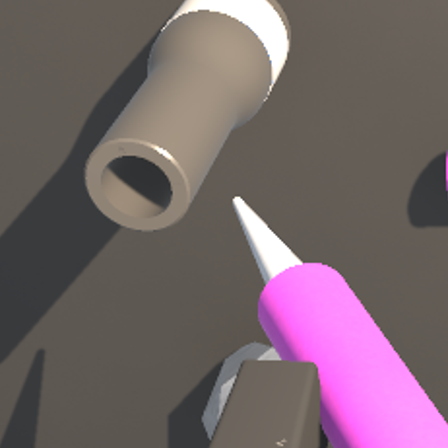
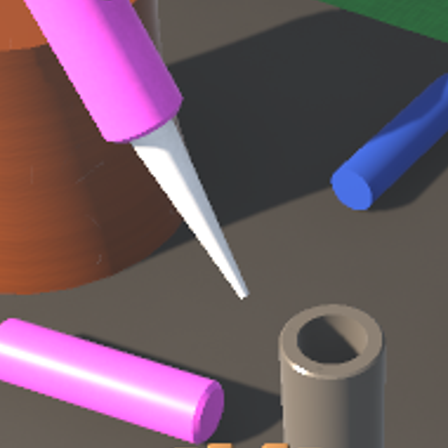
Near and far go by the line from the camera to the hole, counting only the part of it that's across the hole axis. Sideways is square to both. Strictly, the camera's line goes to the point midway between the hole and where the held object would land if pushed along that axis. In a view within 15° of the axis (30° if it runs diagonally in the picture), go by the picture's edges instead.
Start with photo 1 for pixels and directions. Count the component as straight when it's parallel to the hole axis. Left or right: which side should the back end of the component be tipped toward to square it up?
Left

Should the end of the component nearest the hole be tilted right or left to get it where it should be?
right

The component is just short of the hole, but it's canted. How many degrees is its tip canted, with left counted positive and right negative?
+24°

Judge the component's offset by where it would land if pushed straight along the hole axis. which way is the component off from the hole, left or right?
right
